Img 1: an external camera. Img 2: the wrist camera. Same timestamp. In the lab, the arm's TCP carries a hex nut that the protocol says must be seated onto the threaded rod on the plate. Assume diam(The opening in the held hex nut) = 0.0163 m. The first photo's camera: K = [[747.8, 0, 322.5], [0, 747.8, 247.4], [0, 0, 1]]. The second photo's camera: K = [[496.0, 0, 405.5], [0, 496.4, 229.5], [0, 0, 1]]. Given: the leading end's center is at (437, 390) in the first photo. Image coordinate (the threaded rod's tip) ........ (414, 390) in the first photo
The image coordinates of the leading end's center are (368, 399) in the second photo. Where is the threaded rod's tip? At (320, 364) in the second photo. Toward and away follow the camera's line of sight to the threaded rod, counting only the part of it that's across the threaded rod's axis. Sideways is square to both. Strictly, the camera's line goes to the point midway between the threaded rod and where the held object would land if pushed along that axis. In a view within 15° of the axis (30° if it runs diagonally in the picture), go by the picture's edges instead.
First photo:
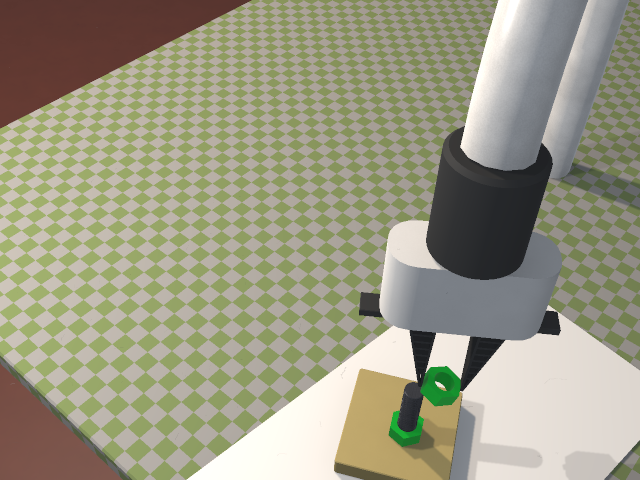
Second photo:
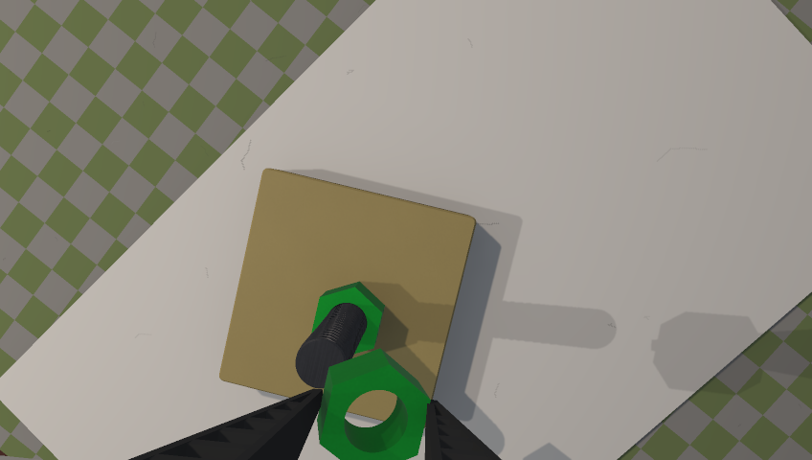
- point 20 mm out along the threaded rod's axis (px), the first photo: (417, 375)
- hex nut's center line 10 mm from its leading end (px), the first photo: (442, 384)
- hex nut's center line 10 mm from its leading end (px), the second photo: (374, 415)
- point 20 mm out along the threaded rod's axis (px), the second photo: (303, 390)
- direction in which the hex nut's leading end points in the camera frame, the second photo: [-0.22, -0.08, 0.97]
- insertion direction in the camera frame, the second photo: [0.04, -0.07, 1.00]
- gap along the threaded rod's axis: 9.9 mm
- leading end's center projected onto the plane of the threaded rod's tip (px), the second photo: (372, 385)
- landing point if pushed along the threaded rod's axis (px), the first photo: (435, 398)
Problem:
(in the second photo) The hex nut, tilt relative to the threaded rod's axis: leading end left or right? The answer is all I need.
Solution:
left
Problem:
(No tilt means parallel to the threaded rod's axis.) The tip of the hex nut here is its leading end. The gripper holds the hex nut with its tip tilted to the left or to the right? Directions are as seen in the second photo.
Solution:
The tip is tilted to the left.
